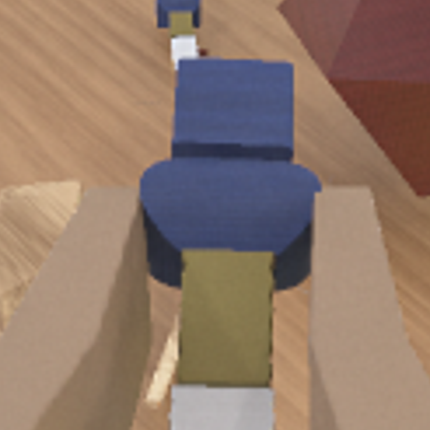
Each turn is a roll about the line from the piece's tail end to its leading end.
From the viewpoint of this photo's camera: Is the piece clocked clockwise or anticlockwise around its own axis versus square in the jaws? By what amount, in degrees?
clockwise, 5°
